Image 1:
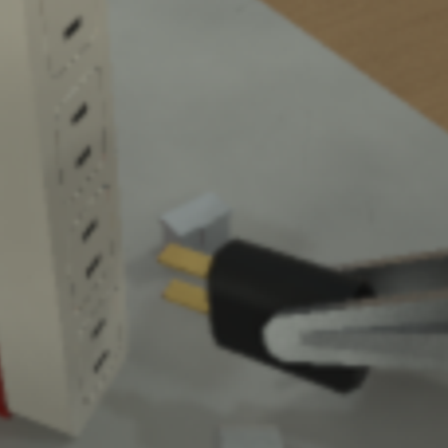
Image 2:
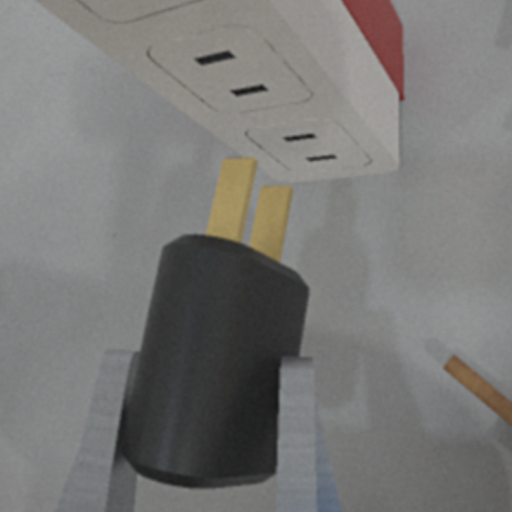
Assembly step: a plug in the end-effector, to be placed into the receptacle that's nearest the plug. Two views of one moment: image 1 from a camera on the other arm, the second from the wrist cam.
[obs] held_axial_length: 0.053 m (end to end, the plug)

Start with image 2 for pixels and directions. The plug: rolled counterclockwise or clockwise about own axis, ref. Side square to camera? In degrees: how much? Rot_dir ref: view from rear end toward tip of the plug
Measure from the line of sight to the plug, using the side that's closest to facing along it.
Counterclockwise, 35.4 degrees
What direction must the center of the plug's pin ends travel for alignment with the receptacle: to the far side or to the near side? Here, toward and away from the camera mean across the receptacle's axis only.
Near side
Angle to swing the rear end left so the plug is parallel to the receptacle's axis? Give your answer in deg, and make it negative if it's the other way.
-6.1
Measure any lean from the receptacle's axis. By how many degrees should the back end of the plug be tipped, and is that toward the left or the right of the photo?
6.1°, toward the right.
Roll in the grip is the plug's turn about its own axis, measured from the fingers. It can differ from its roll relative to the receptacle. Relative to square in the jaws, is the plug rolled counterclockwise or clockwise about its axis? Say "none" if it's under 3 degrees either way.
Counterclockwise
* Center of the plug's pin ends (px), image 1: (165, 270)
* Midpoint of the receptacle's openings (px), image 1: (91, 248)
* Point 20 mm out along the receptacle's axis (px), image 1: (162, 270)
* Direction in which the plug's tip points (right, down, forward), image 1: [-0.84, -0.22, 0.50]
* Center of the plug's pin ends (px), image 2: (259, 173)
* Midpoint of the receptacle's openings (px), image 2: (232, 75)
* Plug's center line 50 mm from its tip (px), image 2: (206, 459)
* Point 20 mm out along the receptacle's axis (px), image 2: (220, 175)
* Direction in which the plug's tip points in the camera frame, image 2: [0.15, -0.92, 0.36]
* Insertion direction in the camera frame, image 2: [0.05, -0.93, 0.35]
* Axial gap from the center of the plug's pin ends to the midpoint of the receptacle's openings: 18.3 mm
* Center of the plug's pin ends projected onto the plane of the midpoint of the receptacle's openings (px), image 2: (268, 83)
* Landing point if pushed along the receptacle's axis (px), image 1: (101, 251)
